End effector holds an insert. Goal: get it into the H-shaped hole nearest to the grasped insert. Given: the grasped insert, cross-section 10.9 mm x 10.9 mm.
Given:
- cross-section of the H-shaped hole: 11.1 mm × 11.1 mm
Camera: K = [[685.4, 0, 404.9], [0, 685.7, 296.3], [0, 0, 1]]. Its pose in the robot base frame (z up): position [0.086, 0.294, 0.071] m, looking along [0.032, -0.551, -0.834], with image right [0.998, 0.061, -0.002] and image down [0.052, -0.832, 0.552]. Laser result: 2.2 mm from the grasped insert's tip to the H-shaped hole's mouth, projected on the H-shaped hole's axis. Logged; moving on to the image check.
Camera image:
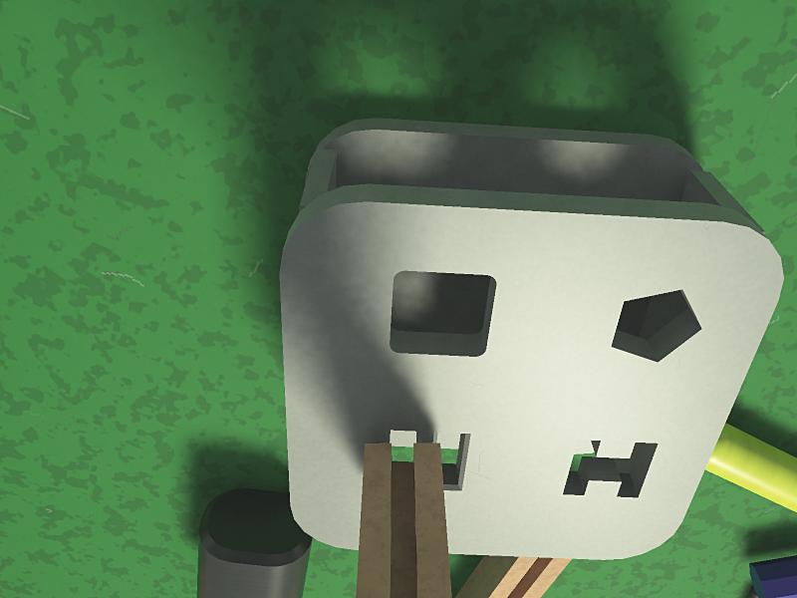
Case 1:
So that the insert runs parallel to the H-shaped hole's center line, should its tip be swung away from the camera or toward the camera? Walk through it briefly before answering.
If it were straight, the insert would be seen about 48° from end-on
It's seen about 46° from end-on
Its back end leans 48 - 46 = 2° toward the camera, so its tip points away from the camera
So: toward
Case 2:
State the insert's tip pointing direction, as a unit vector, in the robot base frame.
[-0.01, -0.04, -1.00]
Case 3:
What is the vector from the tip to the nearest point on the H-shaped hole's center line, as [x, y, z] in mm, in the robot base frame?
[3.4, -0.3, 0.0]
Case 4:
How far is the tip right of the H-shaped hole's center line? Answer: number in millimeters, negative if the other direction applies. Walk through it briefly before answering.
Tip at (402, 470), H-shaped hole at (425, 461)
Gap along the axis ≈ 2.2 mm
Pushed straight in, it lands at (402, 459)
Its miss has a component of 22.6 px left
Scale that way ≈ 6.62 px/mm
Offset = 22.6 / 6.62 = 3.4 mm
So: -3.4
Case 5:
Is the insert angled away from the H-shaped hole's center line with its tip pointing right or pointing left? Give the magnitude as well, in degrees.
left, 1°
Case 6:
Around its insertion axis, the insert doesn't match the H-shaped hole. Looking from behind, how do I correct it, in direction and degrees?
Clockwise by 4°
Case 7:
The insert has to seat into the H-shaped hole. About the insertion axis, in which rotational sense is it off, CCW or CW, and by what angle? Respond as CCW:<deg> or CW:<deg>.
CCW:4
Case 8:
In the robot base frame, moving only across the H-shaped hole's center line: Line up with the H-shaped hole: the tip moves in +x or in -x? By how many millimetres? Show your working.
Move right ≈ 3.4 mm, along [1.00, 0.08, 0.00]
Move away from the camera ≈ 0.6 mm, along [0.08, -1.00, 0.00]
x: 3.4 × 1.0 + 0.6 × 0.08 = 3.4 mm
So: +x, 3.4 mm
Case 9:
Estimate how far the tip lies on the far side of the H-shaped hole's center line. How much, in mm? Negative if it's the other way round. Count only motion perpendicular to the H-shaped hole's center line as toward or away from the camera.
-0.6
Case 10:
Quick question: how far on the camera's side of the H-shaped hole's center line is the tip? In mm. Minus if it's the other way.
+0.6
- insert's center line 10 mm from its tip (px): (403, 524)
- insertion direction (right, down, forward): [0.00, -0.55, 0.83]
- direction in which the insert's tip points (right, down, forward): [-0.01, -0.52, 0.85]
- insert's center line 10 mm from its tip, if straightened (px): (402, 526)
